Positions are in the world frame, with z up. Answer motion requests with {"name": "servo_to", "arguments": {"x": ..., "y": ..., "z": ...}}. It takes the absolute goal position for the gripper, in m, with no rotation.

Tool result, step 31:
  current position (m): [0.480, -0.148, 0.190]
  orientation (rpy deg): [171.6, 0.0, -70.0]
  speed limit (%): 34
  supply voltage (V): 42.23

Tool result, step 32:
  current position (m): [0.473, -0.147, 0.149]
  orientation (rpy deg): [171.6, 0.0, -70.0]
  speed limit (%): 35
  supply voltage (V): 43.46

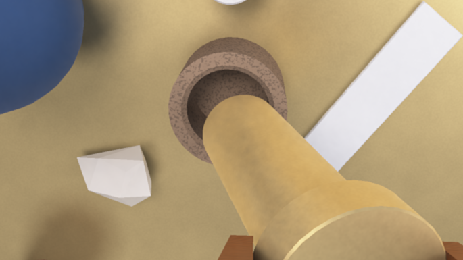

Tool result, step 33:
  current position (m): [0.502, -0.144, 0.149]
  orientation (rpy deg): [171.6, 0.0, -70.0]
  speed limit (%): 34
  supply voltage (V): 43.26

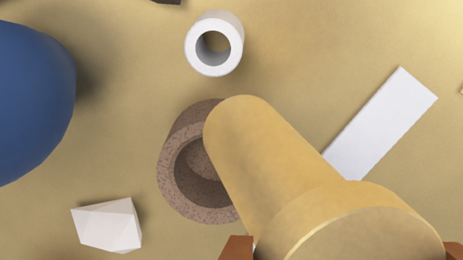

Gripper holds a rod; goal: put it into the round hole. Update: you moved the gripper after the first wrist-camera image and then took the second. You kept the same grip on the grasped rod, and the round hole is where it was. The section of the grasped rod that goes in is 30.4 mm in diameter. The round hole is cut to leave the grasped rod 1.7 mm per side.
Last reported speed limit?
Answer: 34%
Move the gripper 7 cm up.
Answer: {"name": "servo_to", "arguments": {"x": 0.502, "y": -0.144, "z": 0.219}}
